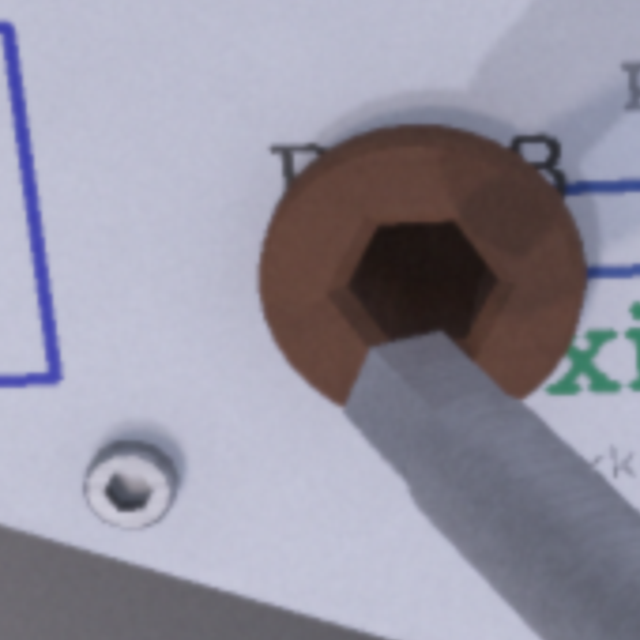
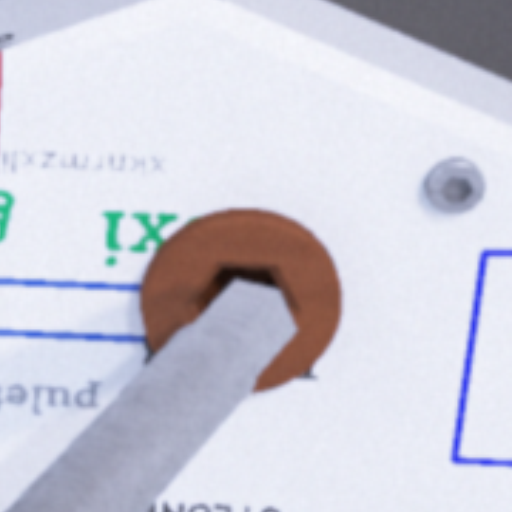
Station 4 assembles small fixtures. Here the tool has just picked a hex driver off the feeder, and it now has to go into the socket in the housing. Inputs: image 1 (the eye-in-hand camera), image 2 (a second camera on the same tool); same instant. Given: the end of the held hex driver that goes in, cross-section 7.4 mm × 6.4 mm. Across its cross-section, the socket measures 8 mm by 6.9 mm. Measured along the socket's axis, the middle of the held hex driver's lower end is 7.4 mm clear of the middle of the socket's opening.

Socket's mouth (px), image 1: (420, 288)
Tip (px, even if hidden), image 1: (409, 393)
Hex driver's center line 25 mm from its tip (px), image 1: (592, 576)
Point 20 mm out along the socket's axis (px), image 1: (375, 451)
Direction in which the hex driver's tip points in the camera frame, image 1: [-0.54, -0.31, 0.79]
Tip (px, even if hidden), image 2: (255, 317)
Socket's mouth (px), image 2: (242, 308)
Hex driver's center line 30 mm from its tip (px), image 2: (114, 471)
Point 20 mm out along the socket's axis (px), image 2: (269, 417)
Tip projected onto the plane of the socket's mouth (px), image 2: (245, 280)
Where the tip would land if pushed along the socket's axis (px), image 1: (424, 334)
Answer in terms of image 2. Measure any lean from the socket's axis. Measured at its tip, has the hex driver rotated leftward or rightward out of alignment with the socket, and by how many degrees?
Rightward, 25°
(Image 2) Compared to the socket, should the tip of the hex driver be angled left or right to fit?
Left.
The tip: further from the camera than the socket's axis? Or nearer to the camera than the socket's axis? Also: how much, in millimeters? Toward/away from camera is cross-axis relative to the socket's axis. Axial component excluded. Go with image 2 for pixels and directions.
Nearer, 3 mm
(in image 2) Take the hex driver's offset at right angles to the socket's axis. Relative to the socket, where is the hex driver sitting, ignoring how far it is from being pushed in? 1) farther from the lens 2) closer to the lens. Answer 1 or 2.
2
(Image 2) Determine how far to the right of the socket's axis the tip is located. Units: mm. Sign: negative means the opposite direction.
1
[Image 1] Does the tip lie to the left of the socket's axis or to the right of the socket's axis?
Right
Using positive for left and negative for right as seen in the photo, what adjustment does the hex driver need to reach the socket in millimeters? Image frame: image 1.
+1 mm
